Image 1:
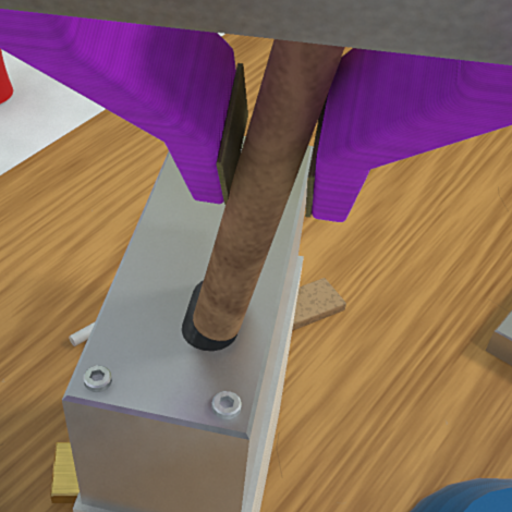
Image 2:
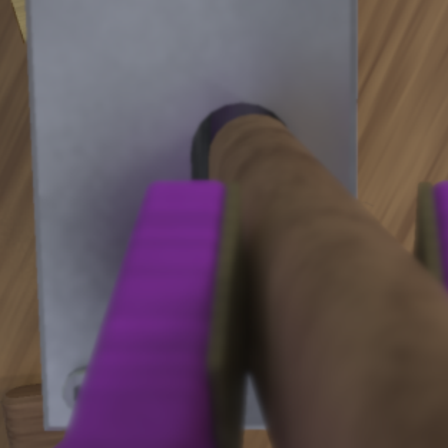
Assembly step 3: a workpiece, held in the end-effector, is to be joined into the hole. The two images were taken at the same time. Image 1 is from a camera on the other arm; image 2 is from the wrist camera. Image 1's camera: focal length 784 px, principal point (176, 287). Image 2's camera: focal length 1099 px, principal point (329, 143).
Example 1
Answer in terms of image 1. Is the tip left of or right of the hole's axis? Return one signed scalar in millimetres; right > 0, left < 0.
1.2
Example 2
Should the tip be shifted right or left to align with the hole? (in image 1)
left
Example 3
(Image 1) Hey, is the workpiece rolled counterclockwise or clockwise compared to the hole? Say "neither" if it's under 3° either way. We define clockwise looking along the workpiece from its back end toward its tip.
neither
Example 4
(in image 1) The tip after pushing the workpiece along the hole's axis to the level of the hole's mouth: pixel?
(220, 313)
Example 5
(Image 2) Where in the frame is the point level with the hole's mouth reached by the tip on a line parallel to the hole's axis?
(254, 195)
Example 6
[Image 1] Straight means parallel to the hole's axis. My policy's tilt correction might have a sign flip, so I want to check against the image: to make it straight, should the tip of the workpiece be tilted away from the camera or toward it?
The tip should be tilted toward the camera.
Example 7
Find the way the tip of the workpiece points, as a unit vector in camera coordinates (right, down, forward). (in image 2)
[-0.19, -0.17, 0.97]
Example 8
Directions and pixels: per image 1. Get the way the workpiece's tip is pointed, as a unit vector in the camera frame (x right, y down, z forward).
[-0.16, 0.64, 0.75]
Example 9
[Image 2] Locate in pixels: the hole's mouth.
(243, 195)
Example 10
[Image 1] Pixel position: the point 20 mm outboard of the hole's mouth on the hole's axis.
(217, 242)
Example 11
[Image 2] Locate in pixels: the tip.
(253, 198)
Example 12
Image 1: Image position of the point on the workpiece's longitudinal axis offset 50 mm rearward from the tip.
(285, 112)
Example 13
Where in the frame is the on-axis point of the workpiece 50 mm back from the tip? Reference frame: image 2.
(343, 360)
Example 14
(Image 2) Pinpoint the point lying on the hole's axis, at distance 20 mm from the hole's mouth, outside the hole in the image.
(229, 239)
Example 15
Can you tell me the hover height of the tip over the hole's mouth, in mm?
1.8 mm
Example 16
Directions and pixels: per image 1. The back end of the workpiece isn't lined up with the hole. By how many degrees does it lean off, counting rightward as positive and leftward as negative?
+10°
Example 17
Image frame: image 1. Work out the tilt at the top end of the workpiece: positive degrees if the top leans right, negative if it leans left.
+10°
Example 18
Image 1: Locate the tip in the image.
(220, 307)
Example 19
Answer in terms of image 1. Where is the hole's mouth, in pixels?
(214, 312)
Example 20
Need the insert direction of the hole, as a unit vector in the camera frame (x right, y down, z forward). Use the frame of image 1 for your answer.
[0.01, 0.69, 0.73]
